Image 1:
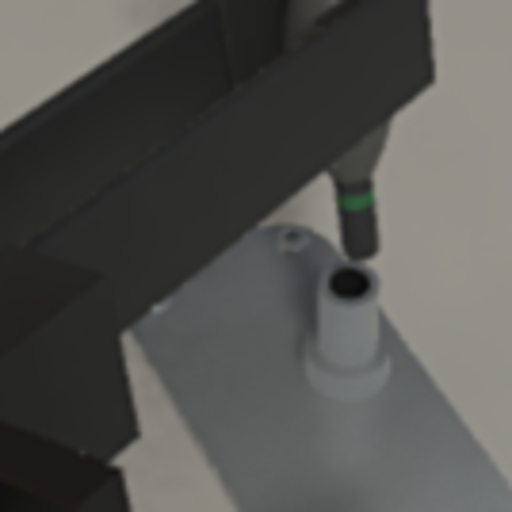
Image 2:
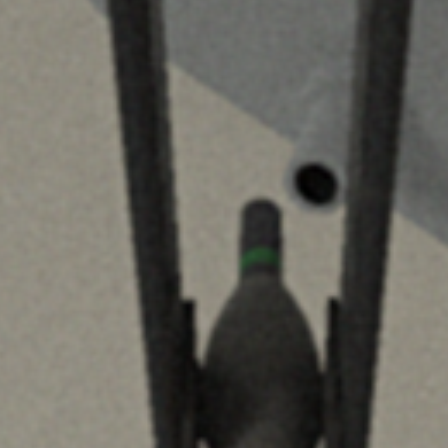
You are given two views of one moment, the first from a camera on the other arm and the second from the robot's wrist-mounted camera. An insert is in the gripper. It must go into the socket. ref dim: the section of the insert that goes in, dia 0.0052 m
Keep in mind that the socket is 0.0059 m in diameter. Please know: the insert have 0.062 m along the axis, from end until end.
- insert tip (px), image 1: [361, 252]
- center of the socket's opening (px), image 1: [349, 283]
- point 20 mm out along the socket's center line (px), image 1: [352, 185]
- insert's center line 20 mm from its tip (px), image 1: [345, 118]
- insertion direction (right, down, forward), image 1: [0.04, 0.63, 0.78]
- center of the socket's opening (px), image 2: [315, 184]
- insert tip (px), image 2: [260, 213]
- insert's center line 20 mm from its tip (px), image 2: [261, 346]
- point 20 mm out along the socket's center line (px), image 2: [273, 281]
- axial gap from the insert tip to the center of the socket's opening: 12.1 mm
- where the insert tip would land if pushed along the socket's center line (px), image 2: [287, 156]
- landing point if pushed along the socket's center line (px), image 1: [359, 310]
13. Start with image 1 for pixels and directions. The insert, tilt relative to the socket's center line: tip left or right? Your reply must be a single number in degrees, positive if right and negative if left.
8
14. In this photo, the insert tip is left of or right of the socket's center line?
right
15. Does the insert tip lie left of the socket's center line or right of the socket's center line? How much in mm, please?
1.5 mm right
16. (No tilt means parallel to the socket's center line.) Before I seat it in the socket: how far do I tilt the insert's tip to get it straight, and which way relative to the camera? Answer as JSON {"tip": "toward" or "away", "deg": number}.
{"tip": "away", "deg": 17}
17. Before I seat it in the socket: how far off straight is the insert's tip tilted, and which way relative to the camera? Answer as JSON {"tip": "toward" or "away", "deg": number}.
{"tip": "toward", "deg": 17}
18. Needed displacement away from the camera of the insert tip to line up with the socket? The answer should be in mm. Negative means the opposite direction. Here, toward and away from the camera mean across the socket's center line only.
4.6
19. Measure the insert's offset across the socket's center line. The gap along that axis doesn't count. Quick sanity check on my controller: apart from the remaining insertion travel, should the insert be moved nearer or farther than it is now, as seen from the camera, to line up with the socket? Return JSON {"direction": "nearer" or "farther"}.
{"direction": "farther"}
